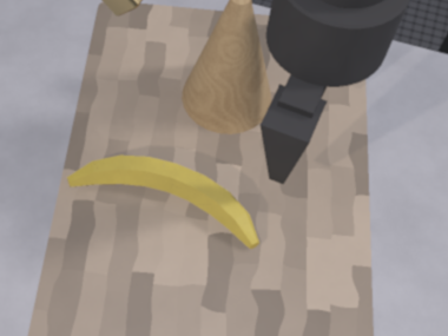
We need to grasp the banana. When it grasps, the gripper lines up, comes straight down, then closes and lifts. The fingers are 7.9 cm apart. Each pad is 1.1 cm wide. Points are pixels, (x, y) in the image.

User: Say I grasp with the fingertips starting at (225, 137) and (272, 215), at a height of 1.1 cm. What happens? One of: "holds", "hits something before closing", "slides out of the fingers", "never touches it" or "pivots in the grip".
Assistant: never touches it
